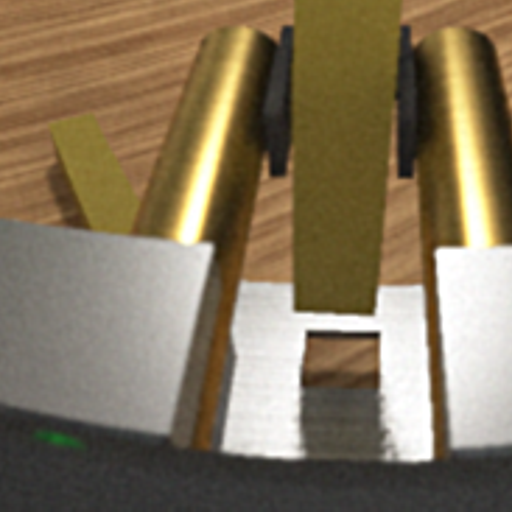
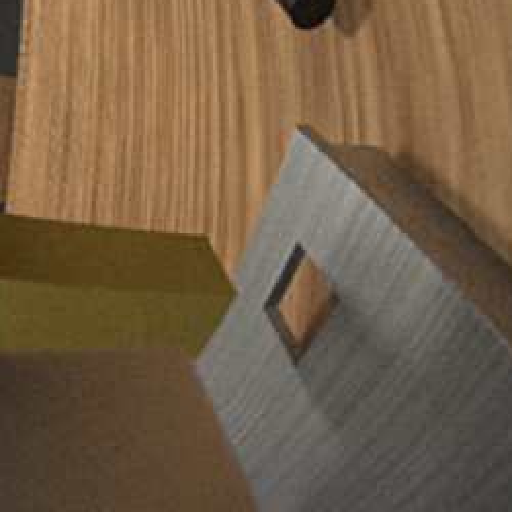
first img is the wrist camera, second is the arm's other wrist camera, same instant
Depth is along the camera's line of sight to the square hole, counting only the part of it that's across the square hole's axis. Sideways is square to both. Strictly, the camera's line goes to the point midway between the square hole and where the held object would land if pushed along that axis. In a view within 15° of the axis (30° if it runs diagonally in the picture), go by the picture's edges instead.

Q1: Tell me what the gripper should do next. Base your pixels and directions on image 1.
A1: Swing the held insert's back end 3° left, pivoting on its tip. Shift the held insert 3.8 mm towards the camera. Then push it straight in.

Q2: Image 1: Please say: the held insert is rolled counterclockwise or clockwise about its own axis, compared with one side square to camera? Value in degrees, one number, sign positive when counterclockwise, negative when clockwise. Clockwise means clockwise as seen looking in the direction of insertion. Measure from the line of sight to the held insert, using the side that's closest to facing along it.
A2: -1

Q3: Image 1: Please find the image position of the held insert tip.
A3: [336, 287]

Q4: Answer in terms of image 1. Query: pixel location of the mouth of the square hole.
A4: [342, 357]

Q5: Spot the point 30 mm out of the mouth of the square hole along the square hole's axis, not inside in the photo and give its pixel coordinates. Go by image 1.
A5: [336, 254]

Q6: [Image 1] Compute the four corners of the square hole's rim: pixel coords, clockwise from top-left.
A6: [305, 328], [382, 329], [382, 388], [299, 386]

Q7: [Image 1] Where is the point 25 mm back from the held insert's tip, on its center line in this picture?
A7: [340, 186]

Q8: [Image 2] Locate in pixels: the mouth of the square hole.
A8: [298, 304]

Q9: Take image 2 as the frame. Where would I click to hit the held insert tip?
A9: [201, 298]

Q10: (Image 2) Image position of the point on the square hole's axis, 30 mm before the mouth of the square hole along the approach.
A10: [138, 313]

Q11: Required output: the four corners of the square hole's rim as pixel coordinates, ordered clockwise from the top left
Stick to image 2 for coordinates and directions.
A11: [297, 240], [340, 299], [295, 368], [262, 307]

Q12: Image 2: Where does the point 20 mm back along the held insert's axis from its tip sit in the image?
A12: [86, 291]

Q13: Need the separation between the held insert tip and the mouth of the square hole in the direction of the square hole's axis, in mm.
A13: 17.5

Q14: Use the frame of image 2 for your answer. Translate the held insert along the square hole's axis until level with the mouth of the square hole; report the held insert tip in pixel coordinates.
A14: [287, 292]

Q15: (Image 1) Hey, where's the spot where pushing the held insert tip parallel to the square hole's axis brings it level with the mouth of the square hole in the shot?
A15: [339, 343]
